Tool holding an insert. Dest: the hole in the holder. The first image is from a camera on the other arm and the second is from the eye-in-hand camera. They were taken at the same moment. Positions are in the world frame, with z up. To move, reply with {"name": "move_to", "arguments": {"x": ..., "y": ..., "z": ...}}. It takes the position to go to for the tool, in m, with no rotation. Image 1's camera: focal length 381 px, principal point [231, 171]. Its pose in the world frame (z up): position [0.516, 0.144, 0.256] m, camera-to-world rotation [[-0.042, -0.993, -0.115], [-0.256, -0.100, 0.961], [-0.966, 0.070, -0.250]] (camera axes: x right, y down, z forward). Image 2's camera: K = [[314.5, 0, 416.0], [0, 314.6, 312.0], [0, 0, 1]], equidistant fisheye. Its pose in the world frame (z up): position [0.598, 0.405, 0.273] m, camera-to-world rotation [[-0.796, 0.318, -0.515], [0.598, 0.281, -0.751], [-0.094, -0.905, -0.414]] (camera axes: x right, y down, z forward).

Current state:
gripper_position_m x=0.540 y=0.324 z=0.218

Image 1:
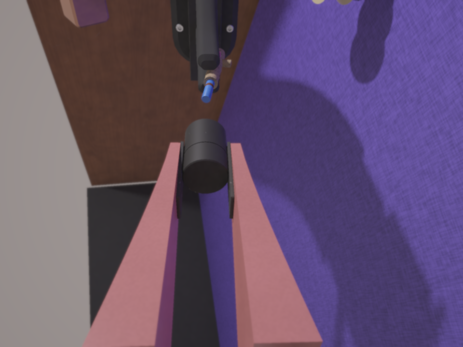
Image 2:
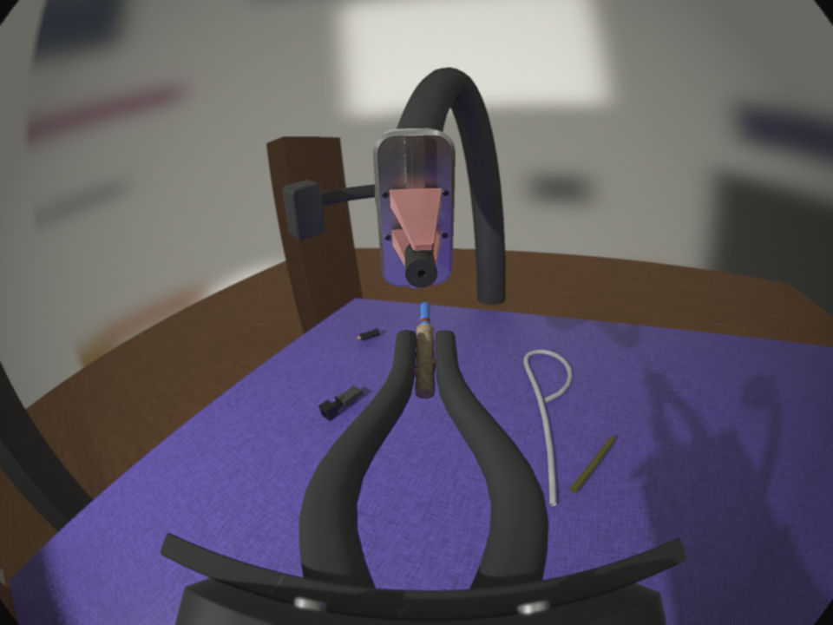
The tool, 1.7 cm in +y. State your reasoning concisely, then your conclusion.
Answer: Now at x=0.540 y=0.324 z=0.218
Move by x=0.000 y=0.017 z=0.000
x: 0.540 + 0.000 = 0.540
y: 0.324 + 0.017 = 0.341
z: 0.218 + 0.000 = 0.218
Answer: {"name": "move_to", "arguments": {"x": 0.540, "y": 0.341, "z": 0.218}}
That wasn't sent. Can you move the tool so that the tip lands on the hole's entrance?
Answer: {"name": "move_to", "arguments": {"x": 0.524, "y": 0.302, "z": 0.223}}
